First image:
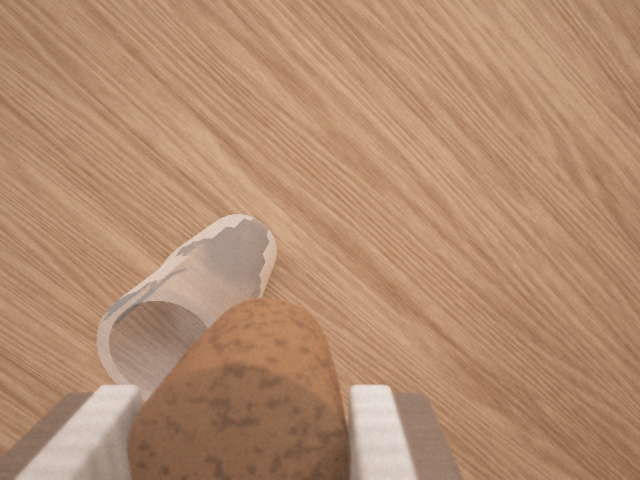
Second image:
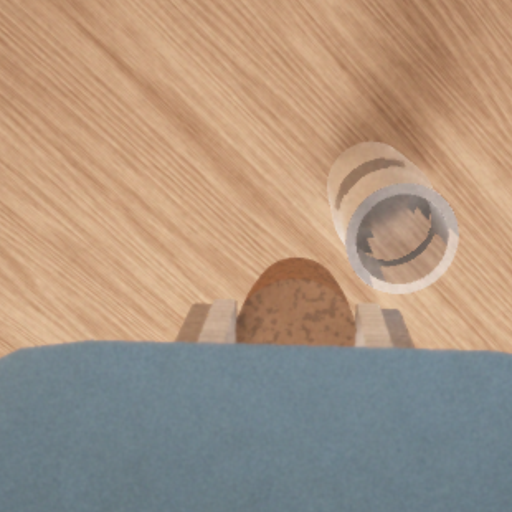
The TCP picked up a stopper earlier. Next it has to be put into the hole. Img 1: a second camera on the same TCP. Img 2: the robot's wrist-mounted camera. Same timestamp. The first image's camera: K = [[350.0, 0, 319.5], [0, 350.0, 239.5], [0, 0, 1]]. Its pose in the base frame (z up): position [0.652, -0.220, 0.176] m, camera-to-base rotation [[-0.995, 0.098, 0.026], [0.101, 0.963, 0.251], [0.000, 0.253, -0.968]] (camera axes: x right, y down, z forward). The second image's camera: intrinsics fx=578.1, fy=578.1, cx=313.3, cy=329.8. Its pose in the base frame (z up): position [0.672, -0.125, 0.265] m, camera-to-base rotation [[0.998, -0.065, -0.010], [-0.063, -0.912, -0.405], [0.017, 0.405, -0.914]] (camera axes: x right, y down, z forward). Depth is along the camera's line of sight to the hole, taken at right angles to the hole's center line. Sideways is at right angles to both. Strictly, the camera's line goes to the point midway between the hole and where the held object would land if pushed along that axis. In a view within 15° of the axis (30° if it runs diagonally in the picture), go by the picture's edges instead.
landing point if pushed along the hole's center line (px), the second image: (297, 275)
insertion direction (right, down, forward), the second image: [-0.02, -0.41, 0.91]
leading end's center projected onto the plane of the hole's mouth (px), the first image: (279, 307)
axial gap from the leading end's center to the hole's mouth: 21 mm
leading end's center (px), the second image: (296, 299)
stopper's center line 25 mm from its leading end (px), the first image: (240, 461)
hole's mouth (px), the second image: (402, 240)
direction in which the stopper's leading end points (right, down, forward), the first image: [0.00, -0.25, 0.97]
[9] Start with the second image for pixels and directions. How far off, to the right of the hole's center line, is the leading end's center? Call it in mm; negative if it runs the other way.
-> -34
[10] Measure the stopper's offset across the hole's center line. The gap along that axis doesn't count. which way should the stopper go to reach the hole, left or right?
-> right
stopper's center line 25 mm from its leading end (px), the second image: (295, 336)
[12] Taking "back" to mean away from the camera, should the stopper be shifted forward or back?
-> forward
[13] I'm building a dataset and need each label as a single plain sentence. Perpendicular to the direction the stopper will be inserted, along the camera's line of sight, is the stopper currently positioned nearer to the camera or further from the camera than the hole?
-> It is positioned further from the camera.
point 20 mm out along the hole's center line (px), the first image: (121, 402)
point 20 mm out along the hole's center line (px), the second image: (413, 259)
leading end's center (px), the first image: (268, 353)
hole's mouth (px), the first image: (162, 349)
